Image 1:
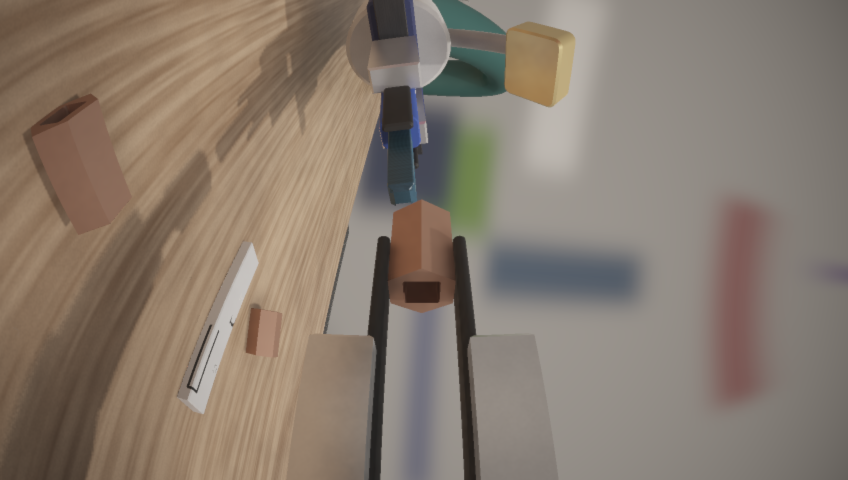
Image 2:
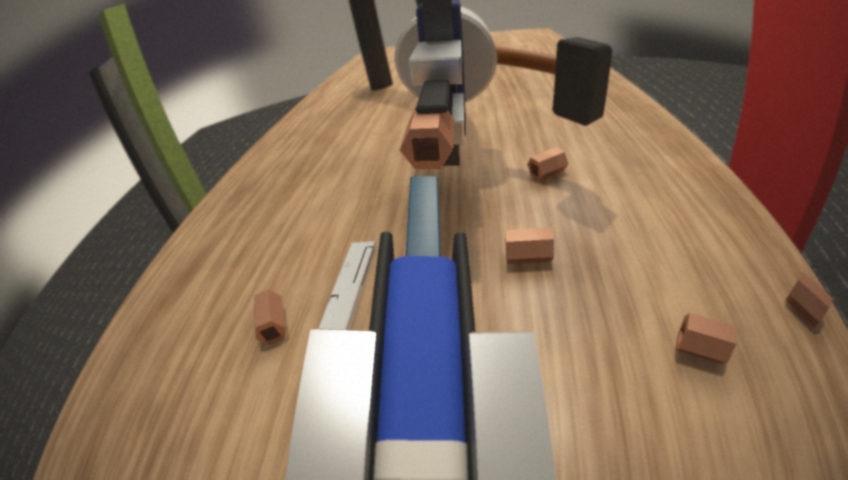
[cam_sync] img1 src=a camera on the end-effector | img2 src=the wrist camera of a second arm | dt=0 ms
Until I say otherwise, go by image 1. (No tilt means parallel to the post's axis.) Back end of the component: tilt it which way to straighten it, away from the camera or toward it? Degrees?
Away from the camera, 5°

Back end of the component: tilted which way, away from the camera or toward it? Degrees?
Toward the camera, 5°

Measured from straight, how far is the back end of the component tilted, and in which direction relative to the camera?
5°, toward the camera

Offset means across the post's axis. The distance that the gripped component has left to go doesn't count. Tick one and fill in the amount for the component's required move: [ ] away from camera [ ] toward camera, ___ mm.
Away from camera, 1.0 mm

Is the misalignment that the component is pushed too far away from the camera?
No

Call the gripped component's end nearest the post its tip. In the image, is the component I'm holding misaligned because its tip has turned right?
Yes

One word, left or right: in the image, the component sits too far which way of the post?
right

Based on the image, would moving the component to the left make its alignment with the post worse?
No

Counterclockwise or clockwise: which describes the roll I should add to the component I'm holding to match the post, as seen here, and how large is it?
Counterclockwise, 6°.
